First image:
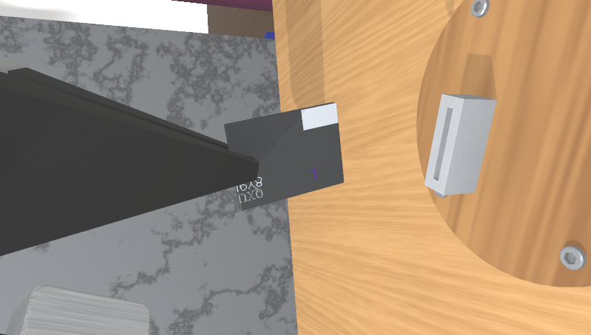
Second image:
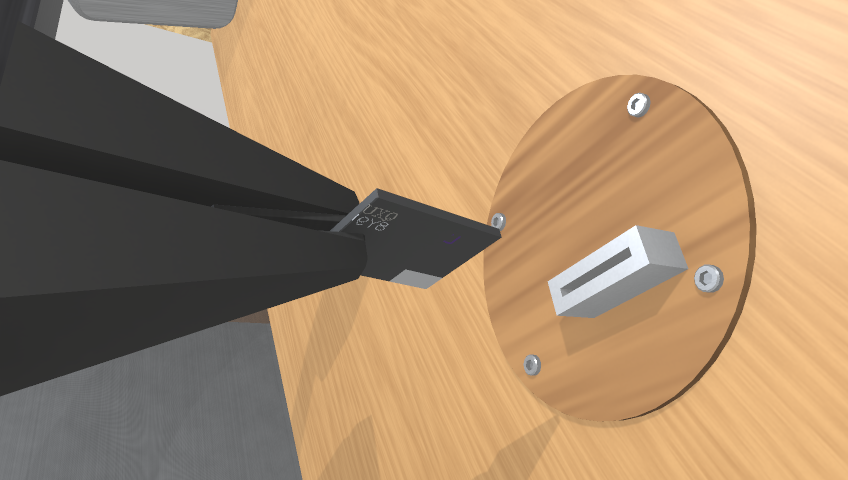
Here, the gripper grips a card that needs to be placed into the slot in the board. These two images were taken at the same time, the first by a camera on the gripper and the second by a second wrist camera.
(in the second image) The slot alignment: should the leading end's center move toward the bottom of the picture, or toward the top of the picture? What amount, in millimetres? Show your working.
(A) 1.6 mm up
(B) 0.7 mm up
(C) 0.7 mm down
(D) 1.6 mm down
Leading end at (461, 260), slot at (593, 273)
Gap along the axis ≈ 38.8 mm
Pushed straight in, it lands at (590, 275)
Its miss has a component of 2.9 px toward the bottom of the picture
Scale that way ≈ 4.02 px/mm
Offset = 2.9 / 4.02 = 0.7 mm
Final answer: B
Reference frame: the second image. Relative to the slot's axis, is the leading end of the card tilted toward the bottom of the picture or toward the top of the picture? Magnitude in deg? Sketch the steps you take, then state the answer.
Leading end at (461, 260)
30 mm back along its center line: (346, 230)
If it were straight, that would be at (331, 245)
The difference has a component of 16.6 px toward the top of the picture
At about 5.32 px/mm, that's 16.6 / 5.32 = 3.1 mm
Its tail end leans asin(3.1 / 30) = 6° that way, so its leading end points toward the bottom of the picture
Final answer: Down, 6°
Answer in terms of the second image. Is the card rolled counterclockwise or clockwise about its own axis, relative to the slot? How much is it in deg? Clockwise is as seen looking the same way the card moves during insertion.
Counterclockwise, 4°
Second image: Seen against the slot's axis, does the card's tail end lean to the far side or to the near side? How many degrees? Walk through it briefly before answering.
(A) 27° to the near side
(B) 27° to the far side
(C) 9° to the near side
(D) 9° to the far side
If it were straight, the card would be seen about 56° from end-on
It's seen about 47° from end-on
Its tail end leans 56 - 47 = 9° to the near side, so its leading end points to the far side
Final answer: C
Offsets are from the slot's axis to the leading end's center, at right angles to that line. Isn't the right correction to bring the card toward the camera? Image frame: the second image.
Yes
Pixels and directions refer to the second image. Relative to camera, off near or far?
Far
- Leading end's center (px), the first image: (339, 143)
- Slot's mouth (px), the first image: (442, 144)
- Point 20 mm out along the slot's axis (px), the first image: (392, 146)
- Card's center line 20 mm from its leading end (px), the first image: (274, 158)
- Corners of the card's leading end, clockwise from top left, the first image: (333, 101), (336, 102), (344, 182), (341, 180)
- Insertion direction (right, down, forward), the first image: [0.92, -0.04, 0.39]
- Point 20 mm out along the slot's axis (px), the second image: (531, 265)
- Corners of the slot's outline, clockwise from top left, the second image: (560, 288), (628, 246), (631, 255), (562, 297)
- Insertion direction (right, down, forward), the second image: [0.86, 0.11, 0.50]
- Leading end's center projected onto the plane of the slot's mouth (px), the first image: (443, 141)
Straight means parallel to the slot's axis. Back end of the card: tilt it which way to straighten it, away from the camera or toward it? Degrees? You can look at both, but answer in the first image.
Toward the camera, 3°
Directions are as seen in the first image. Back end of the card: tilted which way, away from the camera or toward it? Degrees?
Away from the camera, 3°
